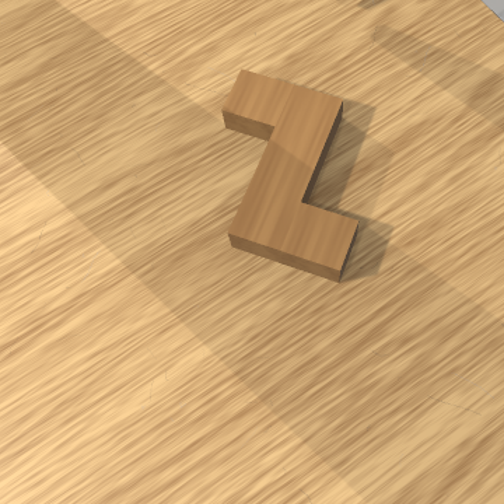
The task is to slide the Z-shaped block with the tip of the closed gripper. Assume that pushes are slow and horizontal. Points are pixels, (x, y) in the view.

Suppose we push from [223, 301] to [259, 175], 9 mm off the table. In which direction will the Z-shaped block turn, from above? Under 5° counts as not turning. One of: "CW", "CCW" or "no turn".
CW

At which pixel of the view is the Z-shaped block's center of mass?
[288, 171]

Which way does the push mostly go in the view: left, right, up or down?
up
